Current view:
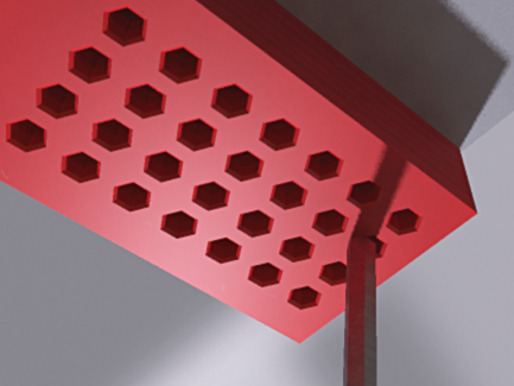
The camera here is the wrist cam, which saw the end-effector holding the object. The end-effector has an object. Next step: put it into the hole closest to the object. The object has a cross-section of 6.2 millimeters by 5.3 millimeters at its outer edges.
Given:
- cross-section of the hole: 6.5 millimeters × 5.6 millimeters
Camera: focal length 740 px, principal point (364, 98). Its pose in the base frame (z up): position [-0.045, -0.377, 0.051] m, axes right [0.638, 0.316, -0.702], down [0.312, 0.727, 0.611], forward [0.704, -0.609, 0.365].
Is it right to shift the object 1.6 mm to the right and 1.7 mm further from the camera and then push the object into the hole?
No. Tilt the object's back end 4° to the right and 3° nearer to the camera, pivoting on its tip. Then make that move, and guide it straight in.
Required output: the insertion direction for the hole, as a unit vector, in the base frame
[0.36, -0.93, 0.00]
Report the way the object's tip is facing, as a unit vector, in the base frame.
[0.37, -0.93, -0.09]
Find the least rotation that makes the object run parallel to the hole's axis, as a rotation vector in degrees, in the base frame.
[-5, -2, -1]
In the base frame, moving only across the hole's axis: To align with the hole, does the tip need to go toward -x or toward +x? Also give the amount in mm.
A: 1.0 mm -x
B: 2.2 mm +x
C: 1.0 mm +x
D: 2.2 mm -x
B
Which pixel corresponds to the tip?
(361, 244)
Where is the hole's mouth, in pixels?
(369, 248)
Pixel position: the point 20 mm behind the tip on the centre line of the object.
(360, 327)
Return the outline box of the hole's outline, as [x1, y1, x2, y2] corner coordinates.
[354, 237, 383, 258]
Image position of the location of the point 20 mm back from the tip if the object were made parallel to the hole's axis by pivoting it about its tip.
(368, 323)
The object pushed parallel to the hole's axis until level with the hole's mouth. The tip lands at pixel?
(361, 243)
